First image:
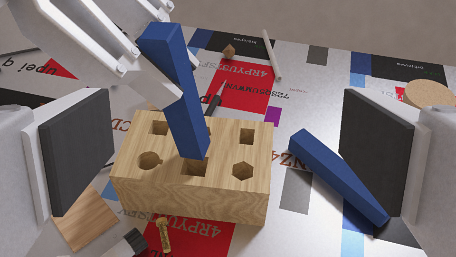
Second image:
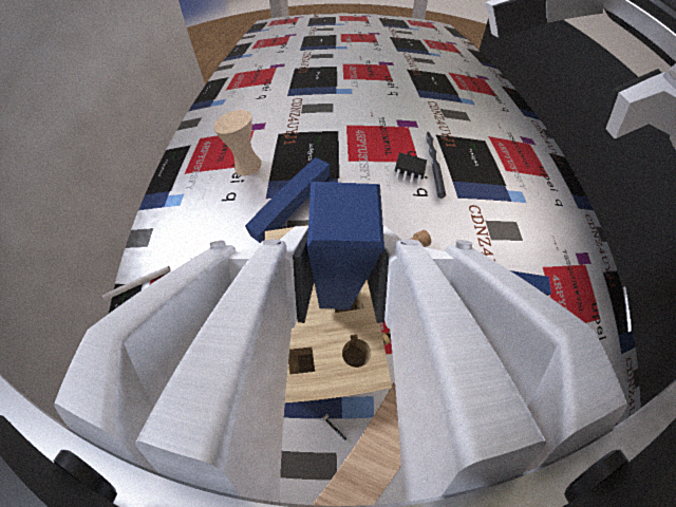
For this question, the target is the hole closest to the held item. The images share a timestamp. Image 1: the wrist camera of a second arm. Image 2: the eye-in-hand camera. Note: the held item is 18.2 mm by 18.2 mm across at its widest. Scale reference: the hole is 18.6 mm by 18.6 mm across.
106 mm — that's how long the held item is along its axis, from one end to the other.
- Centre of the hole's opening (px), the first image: (194, 165)
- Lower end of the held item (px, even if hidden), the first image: (196, 150)
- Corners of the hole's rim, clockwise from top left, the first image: (185, 154), (208, 157), (204, 177), (180, 174)
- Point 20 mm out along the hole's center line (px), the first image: (192, 149)
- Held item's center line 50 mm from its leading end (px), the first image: (181, 103)
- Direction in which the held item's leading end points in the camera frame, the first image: [0.13, 0.65, 0.75]
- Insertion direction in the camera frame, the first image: [0.00, 0.67, 0.74]
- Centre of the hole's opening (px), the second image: (347, 297)
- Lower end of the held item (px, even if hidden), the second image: (334, 294)
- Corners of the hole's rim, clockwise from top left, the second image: (331, 285), (359, 281), (364, 308), (335, 312)
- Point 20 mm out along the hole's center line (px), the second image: (348, 286)
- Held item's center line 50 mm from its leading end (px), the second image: (337, 272)
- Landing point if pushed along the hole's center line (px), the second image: (334, 298)
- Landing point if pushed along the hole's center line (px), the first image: (196, 157)
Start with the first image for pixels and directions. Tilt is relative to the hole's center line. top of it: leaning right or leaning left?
left
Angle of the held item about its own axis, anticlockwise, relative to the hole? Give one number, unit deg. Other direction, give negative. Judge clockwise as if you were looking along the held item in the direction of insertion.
-8
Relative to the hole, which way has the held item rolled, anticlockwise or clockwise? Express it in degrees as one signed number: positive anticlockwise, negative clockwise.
-8
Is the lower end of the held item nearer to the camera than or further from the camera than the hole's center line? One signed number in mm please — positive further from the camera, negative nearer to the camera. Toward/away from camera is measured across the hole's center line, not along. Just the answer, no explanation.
7.8
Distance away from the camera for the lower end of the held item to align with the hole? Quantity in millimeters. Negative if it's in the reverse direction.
-7.8
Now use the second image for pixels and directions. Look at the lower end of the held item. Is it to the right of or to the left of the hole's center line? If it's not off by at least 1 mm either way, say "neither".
Left
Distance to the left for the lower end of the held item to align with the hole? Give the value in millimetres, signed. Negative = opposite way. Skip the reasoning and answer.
-8.0
